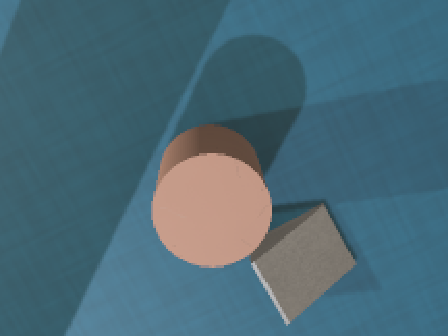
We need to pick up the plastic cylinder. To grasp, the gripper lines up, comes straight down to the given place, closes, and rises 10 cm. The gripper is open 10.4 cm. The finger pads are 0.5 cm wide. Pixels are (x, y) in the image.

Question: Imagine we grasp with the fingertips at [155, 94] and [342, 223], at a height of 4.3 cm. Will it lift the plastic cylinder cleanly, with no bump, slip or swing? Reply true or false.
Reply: false
